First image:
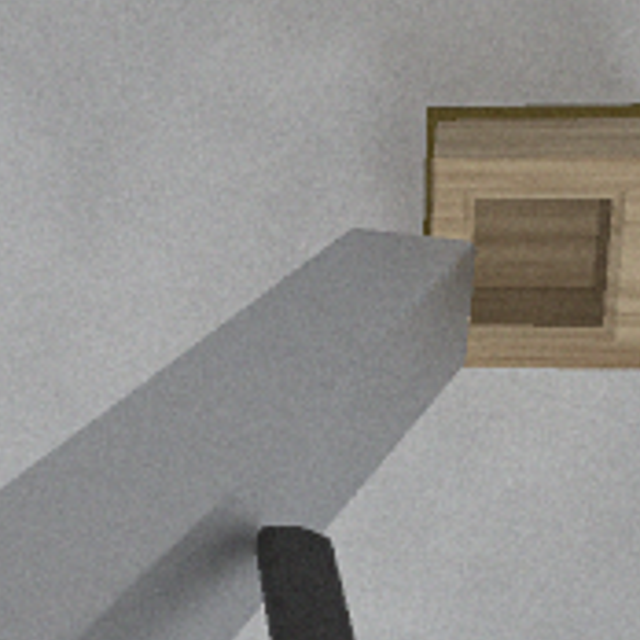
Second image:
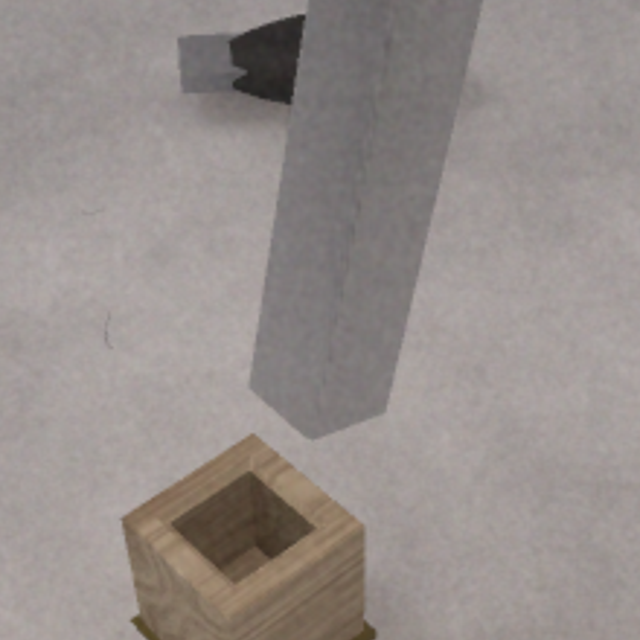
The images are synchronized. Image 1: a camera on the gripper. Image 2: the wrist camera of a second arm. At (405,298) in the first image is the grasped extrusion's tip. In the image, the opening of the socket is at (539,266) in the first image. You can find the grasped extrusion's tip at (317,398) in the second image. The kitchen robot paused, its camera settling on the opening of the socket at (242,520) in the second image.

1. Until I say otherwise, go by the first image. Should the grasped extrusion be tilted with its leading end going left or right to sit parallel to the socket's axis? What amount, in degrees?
14° left

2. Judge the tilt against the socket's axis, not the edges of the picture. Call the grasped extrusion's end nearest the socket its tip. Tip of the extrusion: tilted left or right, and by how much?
Right by 14°

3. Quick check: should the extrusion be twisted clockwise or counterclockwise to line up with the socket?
counterclockwise

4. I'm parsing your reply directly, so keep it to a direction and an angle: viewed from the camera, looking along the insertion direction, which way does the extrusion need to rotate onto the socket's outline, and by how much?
counterclockwise 3°

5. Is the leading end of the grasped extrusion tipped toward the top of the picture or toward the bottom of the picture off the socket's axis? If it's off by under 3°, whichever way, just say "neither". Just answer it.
neither

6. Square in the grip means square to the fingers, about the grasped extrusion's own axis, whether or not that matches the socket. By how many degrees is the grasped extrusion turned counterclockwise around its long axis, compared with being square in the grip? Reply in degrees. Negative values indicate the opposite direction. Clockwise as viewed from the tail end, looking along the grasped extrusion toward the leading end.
+1
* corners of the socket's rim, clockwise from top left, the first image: (475,201), (613,200), (604,330), (469,328)
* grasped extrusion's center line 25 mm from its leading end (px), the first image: (336,364)
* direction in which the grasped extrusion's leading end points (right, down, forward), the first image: [0.45, -0.37, 0.82]
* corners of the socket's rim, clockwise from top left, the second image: (167,517), (248,464), (317,522), (234,579)
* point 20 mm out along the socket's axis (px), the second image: (233,427)
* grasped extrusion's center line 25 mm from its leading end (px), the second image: (346,247)
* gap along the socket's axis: 15.2 mm
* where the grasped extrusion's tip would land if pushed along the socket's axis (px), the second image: (319,468)
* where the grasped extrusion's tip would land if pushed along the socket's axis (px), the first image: (409,265)
